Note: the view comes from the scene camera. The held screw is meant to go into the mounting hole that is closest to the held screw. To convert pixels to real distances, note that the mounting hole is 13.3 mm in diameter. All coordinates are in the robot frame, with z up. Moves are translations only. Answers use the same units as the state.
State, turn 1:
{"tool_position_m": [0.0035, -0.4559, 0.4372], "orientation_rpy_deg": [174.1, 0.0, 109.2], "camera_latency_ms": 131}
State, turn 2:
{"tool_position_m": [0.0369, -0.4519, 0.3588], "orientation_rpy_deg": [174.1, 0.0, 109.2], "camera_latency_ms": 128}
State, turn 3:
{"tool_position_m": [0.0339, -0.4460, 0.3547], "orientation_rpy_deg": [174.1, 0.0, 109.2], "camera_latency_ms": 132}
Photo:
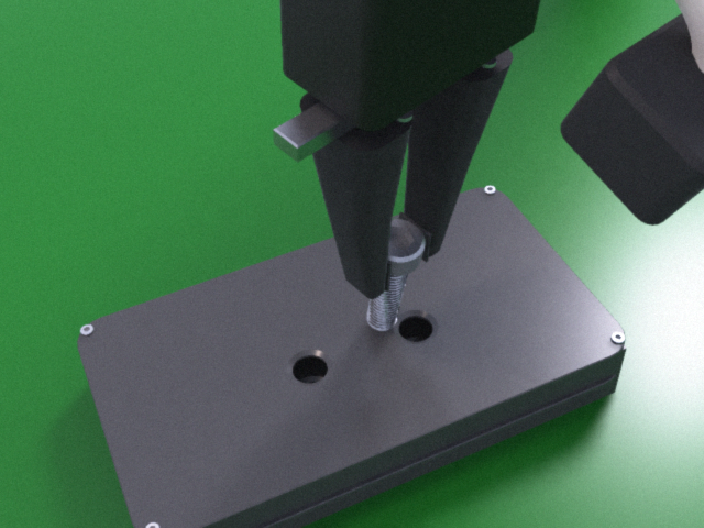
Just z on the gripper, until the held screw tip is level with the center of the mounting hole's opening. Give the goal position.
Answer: [0.0339, -0.4460, 0.3522]
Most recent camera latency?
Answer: 132 ms
